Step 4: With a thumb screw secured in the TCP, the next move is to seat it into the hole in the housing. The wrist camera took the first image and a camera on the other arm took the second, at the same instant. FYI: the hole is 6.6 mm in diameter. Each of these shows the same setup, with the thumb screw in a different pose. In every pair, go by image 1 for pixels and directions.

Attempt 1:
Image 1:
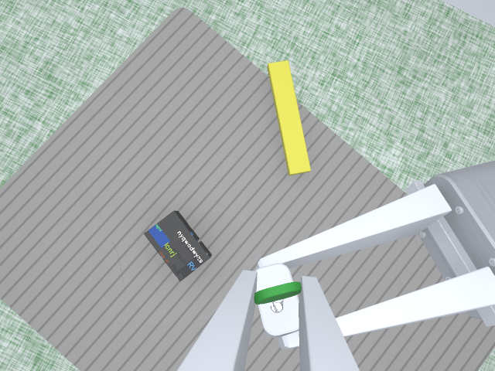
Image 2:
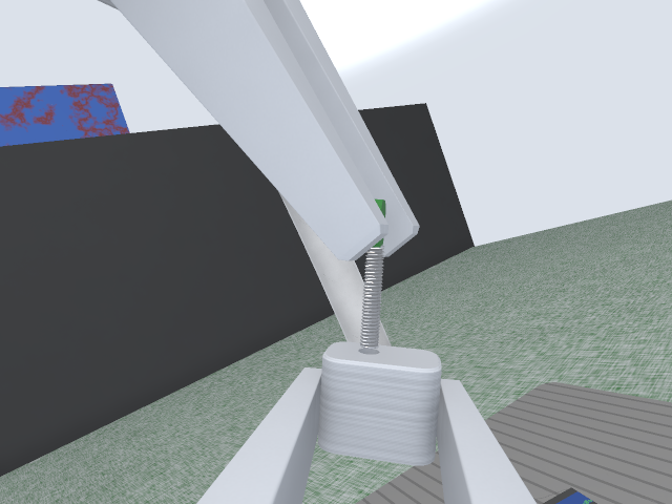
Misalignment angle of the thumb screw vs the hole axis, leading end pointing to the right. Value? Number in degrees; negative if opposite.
0
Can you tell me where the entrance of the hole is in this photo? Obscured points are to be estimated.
(276, 306)

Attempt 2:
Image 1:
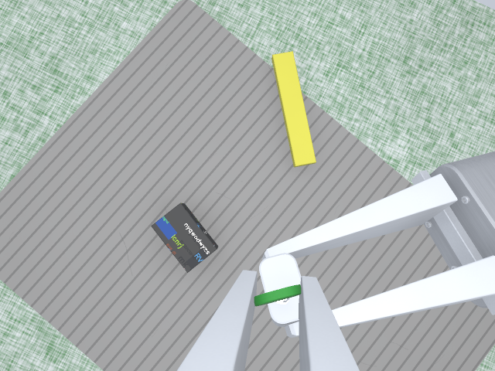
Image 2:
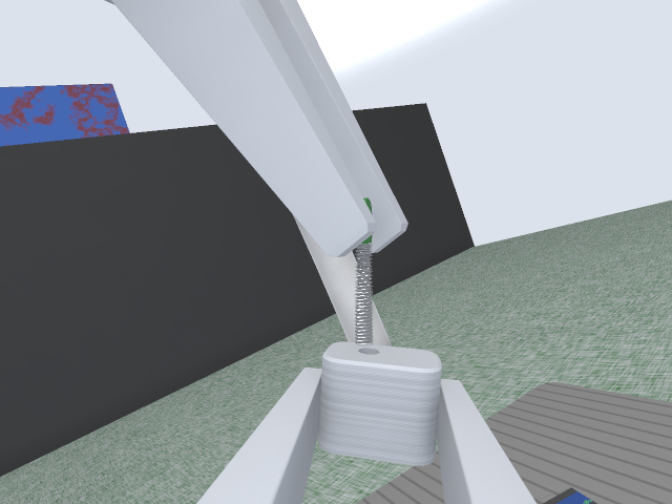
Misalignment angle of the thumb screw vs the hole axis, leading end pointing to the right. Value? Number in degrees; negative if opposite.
4
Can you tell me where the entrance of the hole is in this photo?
(283, 295)

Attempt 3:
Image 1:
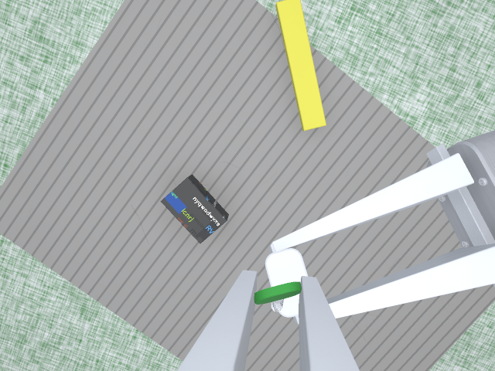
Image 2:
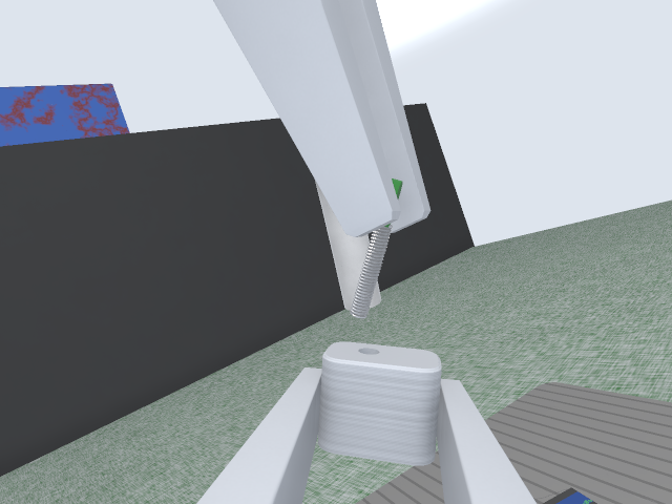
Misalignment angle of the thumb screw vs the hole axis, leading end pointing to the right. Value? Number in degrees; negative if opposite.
-4
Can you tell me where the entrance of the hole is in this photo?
(289, 290)

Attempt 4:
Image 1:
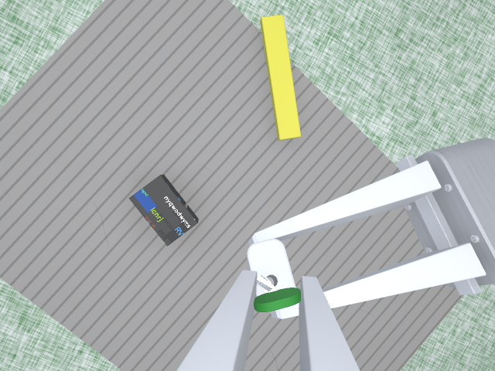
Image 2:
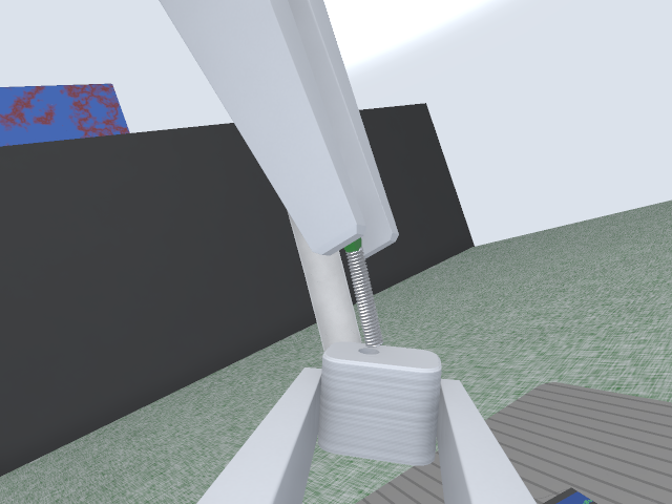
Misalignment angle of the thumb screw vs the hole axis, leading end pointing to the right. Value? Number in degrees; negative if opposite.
-7
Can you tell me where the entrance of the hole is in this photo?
(271, 281)
